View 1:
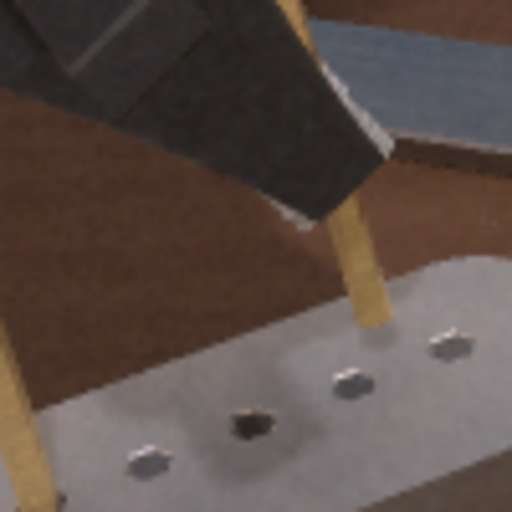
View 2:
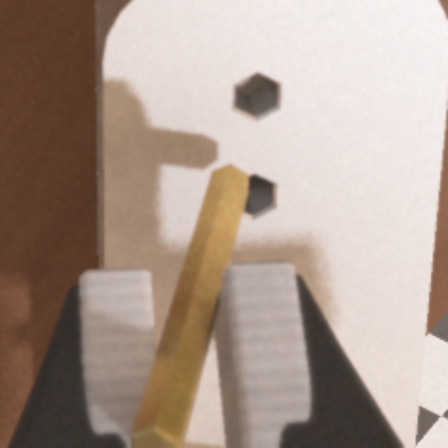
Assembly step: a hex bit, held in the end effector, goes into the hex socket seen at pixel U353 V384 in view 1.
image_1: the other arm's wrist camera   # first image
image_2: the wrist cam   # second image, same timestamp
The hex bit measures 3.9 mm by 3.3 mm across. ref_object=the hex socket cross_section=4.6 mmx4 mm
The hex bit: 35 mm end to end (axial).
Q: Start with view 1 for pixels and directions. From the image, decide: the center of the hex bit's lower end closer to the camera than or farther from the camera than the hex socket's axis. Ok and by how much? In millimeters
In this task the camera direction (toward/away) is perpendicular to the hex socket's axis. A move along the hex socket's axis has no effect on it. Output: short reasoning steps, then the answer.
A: View 1: tip at (376, 321), hex socket at (353, 384)
View 2: tip at (230, 180), hex socket at (253, 196)
Let g be the gap along the axis, d the offset away from view 1's camera, and s the offset to the right in view 1
s ≈ 3.5 mm
In view 1 it looks 5.6 mm out along the axis: 0.8 g + 0.6 d = 5.6
In view 2 it looks -1.6 mm across the axis (right is positive): -0.86 d + 0.5 s = -1.6
Solving: g = 4.1 mm, d = 3.9 mm
Answer: Farther, 3.9 mm

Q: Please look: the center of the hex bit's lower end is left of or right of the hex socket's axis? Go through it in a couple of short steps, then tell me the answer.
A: Tip at (376, 321), hex socket at (353, 384)
Gap along the axis ≈ 4.1 mm
Pushed straight in, it lands at (383, 353)
Its miss has a component of 36.0 px right
Scale that way ≈ 10.16 px/mm
Offset = 36.0 / 10.16 = 3.5 mm
Answer: Right

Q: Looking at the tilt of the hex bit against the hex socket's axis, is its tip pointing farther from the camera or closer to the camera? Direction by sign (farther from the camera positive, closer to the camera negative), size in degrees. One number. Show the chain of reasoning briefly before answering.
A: If it were straight, the hex bit would be seen about 54° from end-on
It's seen about 70° from end-on
Its tail end leans 70 - 54 = 16° farther from the camera, so its tip points closer to the camera
Answer: -16

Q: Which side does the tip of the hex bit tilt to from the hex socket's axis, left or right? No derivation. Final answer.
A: Right
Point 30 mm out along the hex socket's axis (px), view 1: (295, 128)
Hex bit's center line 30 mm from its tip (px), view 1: (291, 33)
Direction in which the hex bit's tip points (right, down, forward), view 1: [0.19, 0.88, 0.44]
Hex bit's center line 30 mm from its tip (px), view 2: (169, 398)
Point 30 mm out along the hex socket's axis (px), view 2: (312, 413)
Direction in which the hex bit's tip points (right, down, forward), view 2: [0.18, -0.36, 0.92]
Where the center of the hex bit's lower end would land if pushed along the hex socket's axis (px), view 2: (224, 157)

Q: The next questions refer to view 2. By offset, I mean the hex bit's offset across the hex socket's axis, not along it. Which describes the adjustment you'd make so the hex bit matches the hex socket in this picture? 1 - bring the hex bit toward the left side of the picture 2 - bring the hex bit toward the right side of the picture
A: 2
